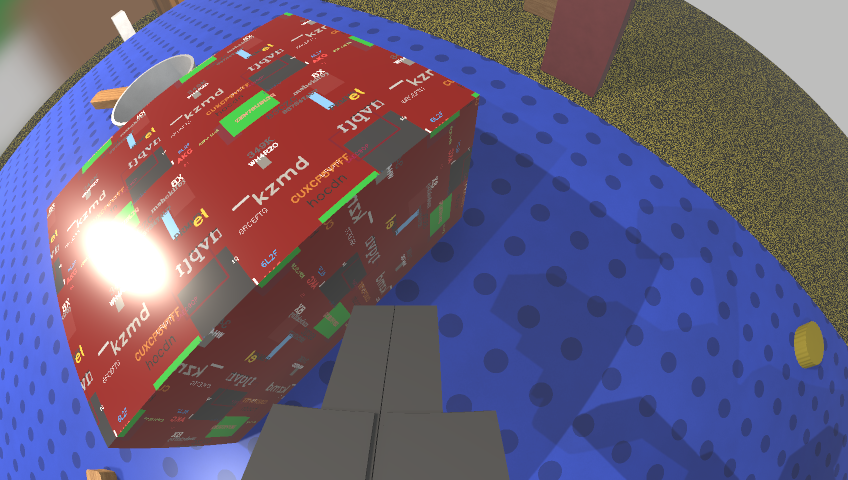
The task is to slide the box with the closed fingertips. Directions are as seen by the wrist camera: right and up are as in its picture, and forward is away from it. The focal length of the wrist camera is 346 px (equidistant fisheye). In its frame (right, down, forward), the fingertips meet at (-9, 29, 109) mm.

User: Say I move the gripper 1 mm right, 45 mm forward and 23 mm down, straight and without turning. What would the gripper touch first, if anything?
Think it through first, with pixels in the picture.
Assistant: Path of the gripper's tip: (396, 330) to (406, 353)
Height above the table: 81 mm to 31 mm
Nothing is in the way.
Answer: Nothing
